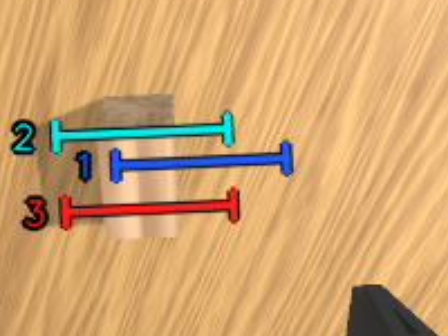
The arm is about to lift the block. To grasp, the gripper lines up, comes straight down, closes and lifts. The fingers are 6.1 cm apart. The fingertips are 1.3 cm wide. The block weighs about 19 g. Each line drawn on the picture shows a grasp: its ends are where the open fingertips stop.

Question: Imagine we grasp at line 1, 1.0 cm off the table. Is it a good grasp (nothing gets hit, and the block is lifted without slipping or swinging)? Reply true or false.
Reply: false
